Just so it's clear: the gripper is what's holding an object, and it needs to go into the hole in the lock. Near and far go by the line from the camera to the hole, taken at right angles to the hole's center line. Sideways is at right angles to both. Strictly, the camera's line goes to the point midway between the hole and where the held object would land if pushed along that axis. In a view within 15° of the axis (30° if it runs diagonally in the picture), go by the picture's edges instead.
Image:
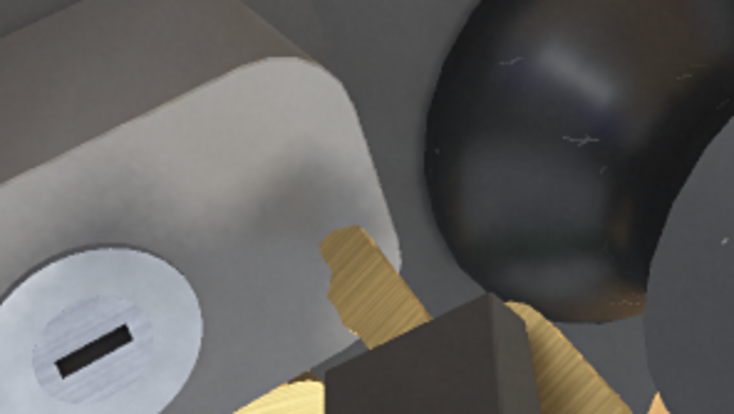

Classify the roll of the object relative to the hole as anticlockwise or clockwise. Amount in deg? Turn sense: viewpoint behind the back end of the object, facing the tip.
anticlockwise, 25 deg
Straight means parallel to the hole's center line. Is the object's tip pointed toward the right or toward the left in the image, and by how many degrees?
Toward the right, 5°
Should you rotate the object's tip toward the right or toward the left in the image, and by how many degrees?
Toward the left, 5°
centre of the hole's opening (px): (94, 350)
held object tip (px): (330, 242)
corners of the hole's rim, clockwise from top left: (53, 361), (125, 322), (134, 339), (62, 379)
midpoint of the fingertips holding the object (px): (453, 371)
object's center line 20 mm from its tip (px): (389, 328)
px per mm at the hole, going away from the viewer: 6.8
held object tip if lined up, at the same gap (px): (97, 356)
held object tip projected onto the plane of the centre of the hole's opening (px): (326, 238)
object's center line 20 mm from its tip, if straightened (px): (405, 323)
